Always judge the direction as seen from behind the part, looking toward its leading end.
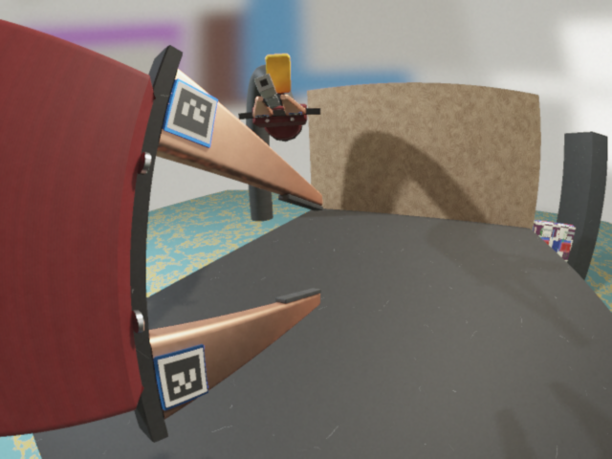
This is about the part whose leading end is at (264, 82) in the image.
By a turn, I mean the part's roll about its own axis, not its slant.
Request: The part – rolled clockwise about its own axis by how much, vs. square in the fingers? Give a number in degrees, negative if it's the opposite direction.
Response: 18
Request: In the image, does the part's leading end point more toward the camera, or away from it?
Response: toward
